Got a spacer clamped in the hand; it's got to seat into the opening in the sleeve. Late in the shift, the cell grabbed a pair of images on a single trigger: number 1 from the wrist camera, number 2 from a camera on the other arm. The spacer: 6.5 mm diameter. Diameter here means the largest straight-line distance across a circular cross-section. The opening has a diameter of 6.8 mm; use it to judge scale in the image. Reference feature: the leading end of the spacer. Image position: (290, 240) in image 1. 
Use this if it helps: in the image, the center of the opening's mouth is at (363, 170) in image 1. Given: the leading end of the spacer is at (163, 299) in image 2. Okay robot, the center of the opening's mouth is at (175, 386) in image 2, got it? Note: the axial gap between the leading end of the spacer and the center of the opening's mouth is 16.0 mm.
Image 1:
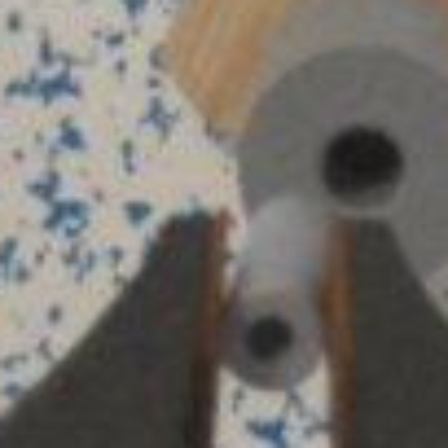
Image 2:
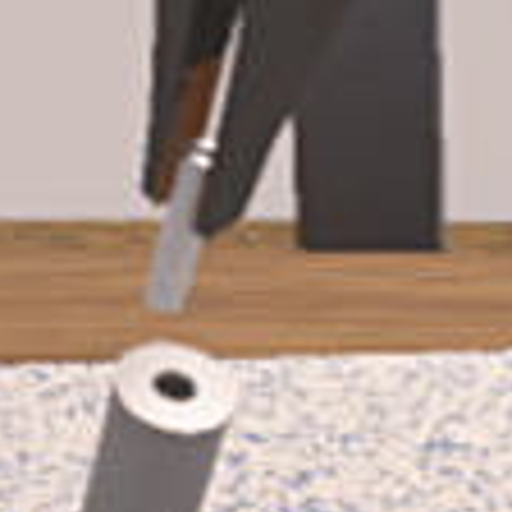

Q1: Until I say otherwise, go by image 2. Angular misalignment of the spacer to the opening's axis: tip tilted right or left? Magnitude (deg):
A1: 0.6° left
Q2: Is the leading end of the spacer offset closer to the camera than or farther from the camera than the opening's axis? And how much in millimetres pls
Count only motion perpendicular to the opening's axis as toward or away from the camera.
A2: 1.0 mm farther
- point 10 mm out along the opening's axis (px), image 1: (363, 198)
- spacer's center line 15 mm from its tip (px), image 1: (281, 287)
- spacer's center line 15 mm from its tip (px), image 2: (184, 223)
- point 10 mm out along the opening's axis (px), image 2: (188, 340)
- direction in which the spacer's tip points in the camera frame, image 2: [-0.18, 0.78, 0.60]
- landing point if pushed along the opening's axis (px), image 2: (144, 373)
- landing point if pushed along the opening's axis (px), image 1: (297, 190)
